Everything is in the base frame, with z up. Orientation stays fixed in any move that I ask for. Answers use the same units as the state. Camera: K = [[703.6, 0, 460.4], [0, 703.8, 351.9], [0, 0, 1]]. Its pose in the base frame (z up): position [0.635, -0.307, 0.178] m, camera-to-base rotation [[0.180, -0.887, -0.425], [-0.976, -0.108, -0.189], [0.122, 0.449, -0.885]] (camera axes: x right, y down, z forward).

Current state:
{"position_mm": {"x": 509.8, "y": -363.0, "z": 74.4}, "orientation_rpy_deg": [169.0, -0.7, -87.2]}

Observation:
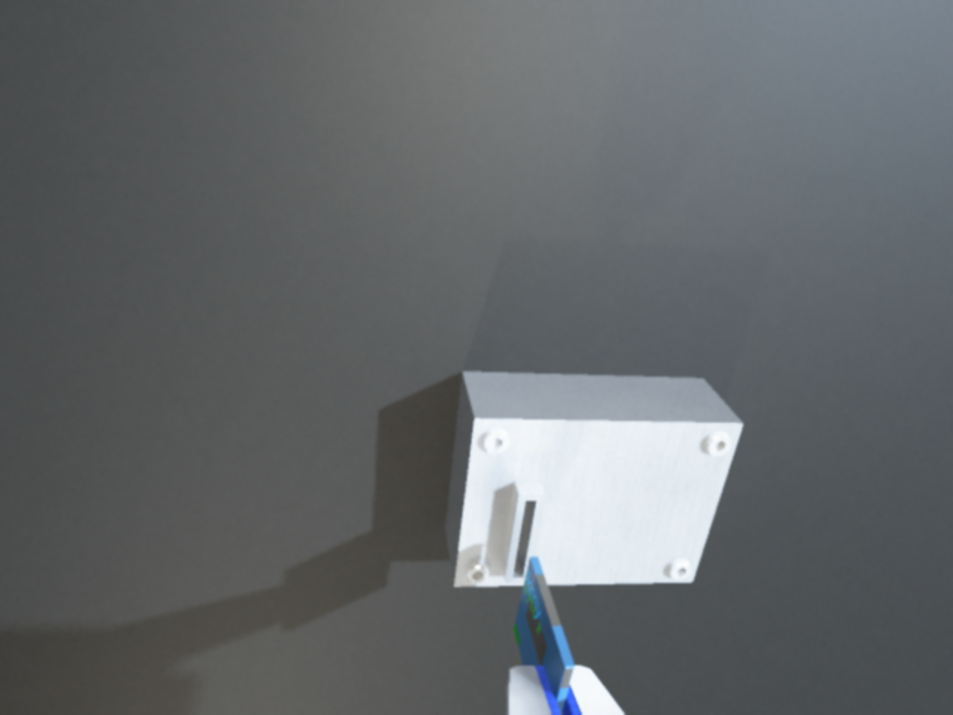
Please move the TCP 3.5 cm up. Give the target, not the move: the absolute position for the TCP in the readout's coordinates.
{"x": 509.8, "y": -363.0, "z": 109.4}
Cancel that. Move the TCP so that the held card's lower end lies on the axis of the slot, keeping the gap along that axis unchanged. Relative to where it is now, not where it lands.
{"x": 11.2, "y": 1.5, "z": 0.0}
